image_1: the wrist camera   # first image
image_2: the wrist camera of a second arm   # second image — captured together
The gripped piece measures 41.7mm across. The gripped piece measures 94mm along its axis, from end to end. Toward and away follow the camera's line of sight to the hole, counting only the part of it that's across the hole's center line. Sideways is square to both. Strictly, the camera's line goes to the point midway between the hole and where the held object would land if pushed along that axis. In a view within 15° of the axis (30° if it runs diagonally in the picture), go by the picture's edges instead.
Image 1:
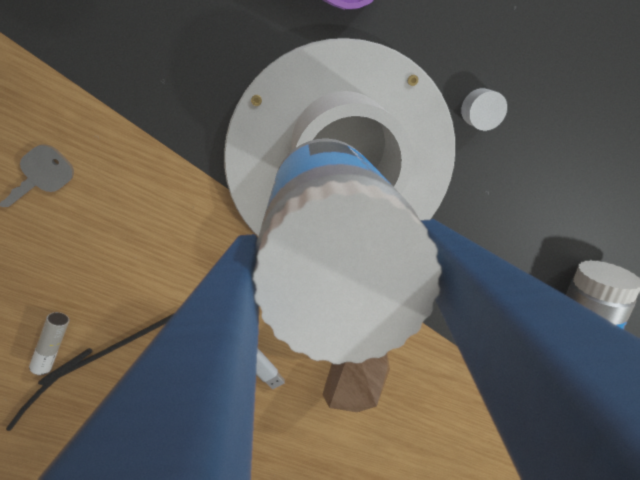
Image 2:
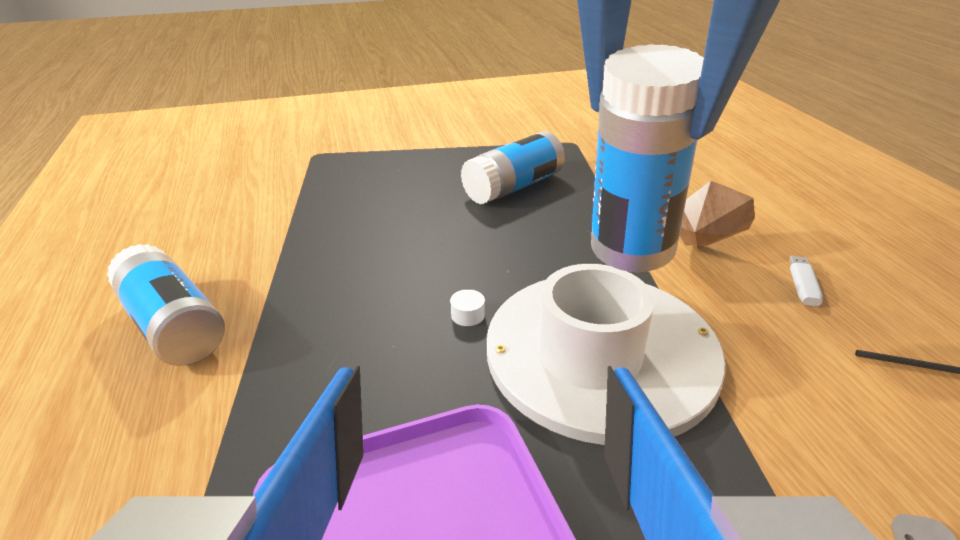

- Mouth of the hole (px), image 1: (353, 166)
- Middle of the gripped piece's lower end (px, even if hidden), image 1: (324, 188)
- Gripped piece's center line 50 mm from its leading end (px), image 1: (332, 223)
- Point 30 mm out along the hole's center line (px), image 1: (363, 185)
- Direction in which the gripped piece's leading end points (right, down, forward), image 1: [-0.04, -0.33, 0.94]
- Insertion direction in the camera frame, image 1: [-0.08, -0.45, 0.89]
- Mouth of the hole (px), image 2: (597, 295)
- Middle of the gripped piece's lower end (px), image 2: (633, 247)
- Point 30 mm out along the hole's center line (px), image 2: (603, 250)
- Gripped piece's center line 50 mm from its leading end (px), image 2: (643, 161)
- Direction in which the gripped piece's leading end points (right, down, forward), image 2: [0.07, 0.74, 0.67]
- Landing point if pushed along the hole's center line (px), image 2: (622, 313)
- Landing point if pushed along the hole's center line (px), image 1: (316, 159)

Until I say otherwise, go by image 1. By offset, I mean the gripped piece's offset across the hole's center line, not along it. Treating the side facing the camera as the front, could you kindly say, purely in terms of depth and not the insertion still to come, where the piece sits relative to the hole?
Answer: In front of it

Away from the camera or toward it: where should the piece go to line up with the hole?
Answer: Away from it

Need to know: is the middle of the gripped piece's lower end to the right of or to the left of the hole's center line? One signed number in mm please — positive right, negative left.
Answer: -16.4

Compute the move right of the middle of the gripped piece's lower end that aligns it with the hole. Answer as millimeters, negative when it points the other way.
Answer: 16.4

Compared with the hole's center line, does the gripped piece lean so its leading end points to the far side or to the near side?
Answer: Far side

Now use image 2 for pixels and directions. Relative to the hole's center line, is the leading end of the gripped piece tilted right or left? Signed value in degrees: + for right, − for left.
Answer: 2.0

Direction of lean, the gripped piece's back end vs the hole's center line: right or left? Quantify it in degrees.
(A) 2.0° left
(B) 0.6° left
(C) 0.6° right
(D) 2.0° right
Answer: A
